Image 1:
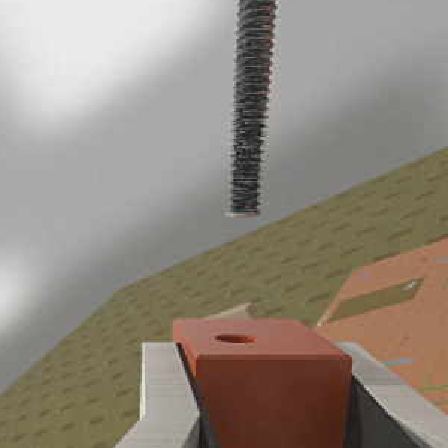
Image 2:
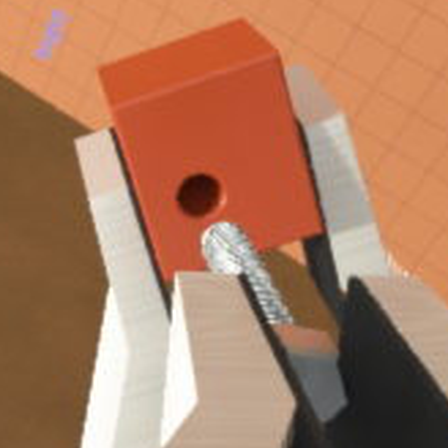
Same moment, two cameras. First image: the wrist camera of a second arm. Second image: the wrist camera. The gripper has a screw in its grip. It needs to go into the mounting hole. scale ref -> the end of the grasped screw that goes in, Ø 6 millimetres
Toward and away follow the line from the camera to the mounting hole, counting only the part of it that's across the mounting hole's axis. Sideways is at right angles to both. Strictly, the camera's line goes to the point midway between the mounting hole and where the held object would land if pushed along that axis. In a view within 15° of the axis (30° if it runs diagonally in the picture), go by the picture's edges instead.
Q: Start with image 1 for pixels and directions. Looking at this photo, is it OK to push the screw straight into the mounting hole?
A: Yes. It's lined up and straight, so slide it straight in.
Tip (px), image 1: (243, 216)
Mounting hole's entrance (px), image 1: (235, 338)
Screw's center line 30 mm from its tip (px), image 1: (256, 11)
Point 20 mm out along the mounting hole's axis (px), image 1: (243, 218)
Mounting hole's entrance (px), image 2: (200, 196)
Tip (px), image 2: (223, 242)
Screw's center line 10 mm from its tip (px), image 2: (237, 269)
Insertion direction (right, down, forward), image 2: [0.00, -0.42, 0.91]
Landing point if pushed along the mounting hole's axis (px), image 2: (200, 194)
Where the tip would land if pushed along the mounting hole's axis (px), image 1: (235, 338)
